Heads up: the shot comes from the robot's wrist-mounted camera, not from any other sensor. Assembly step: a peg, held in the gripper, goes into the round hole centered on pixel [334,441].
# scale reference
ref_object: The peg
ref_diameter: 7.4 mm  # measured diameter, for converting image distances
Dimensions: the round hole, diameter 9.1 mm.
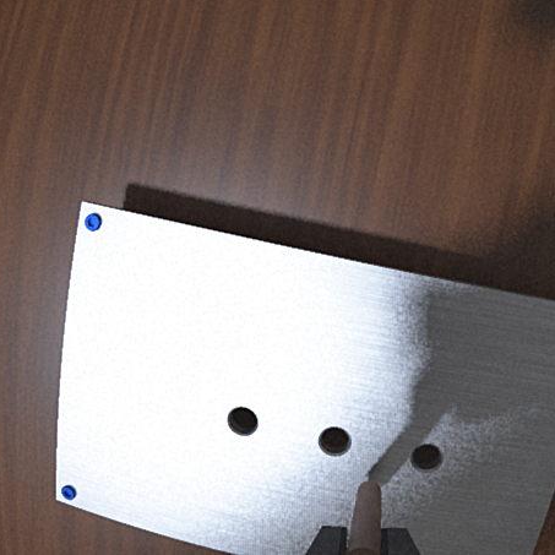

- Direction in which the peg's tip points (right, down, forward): [0.00, 0.21, 0.98]
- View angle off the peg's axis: 13 deg

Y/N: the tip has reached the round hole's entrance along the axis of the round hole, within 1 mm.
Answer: No
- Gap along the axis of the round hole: 7.5 mm
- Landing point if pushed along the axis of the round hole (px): [369, 481]

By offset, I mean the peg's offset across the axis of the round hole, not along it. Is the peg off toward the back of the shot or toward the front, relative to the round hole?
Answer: Toward the back

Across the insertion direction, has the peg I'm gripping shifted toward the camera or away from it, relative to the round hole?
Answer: It has shifted away from the camera.

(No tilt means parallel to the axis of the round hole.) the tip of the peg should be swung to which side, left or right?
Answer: left

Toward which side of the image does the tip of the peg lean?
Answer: Right

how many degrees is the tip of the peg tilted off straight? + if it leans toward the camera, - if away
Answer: -15°

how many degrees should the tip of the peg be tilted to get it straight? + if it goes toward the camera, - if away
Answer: +15°

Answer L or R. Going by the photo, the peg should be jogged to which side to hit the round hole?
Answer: L

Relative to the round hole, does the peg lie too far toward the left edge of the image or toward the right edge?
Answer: It lies too far toward the right edge.
